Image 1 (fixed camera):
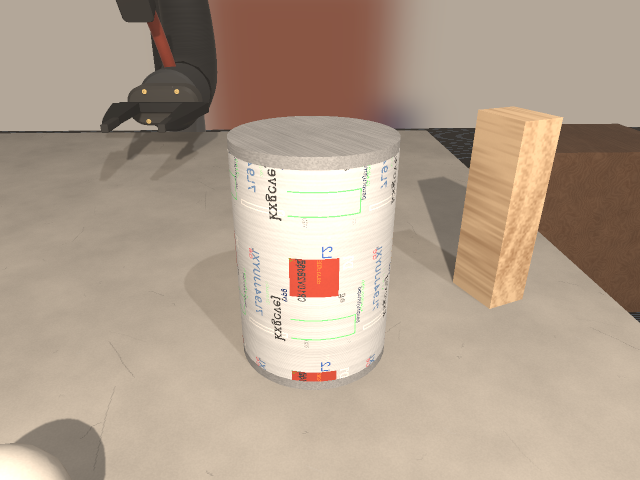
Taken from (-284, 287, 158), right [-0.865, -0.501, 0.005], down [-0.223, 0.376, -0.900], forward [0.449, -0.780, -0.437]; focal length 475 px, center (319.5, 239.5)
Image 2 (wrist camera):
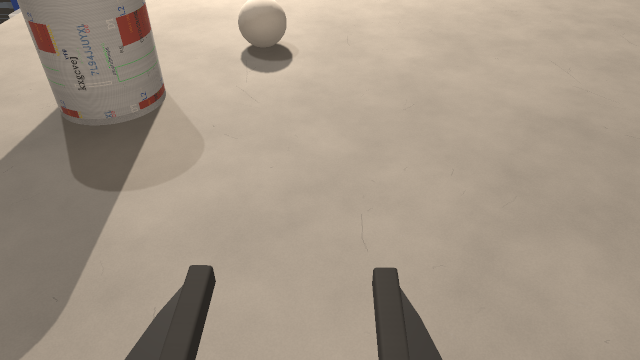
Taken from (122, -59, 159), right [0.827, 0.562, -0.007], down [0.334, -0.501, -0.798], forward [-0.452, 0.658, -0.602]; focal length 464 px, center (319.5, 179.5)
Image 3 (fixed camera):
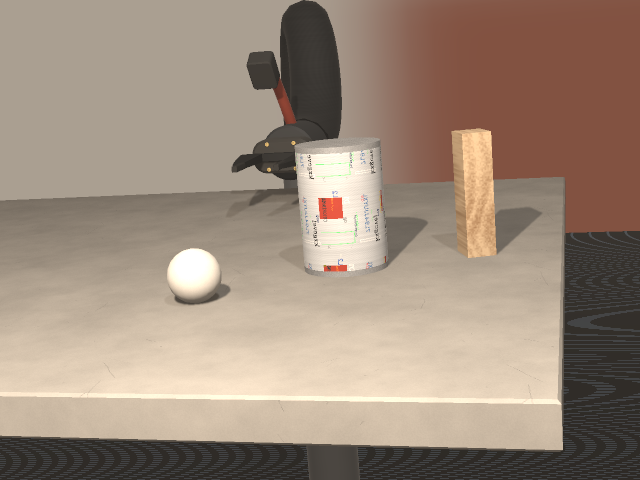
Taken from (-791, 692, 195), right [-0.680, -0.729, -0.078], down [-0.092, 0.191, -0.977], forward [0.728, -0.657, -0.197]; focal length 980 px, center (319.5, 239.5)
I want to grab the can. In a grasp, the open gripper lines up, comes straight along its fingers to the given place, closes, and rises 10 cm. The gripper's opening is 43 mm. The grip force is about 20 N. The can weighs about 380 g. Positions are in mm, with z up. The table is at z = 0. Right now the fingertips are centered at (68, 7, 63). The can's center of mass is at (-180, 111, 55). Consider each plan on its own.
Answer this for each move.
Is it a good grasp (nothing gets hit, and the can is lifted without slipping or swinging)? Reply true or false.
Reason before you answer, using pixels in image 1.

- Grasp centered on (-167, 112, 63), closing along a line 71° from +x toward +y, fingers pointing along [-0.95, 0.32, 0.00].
Open fingertips: (253, 238) and (323, 215)
Their height above the table: 63 mm
Way in: a finger hits the can at (300, 208).
Answer: false

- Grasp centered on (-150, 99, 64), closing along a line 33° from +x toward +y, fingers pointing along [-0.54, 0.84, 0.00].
Open fingertips: (235, 209) and (318, 208)
Their height above the table: 64 mm
Way in: a finger hits the can at (318, 206).
Answer: false
